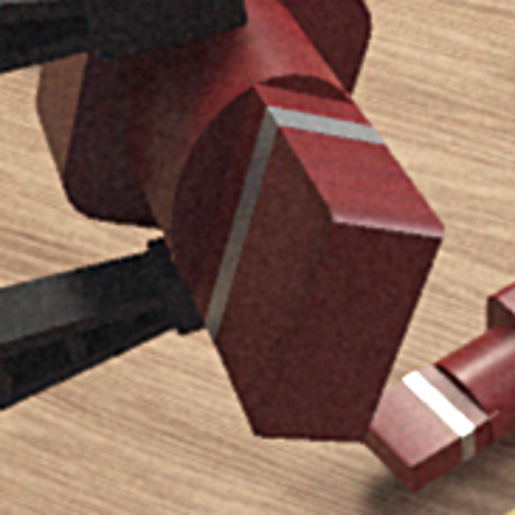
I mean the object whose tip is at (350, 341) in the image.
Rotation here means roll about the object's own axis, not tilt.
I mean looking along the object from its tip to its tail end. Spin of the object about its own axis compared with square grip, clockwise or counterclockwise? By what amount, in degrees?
Clockwise, 26°
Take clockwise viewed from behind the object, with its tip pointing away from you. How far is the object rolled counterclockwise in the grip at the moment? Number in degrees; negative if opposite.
26
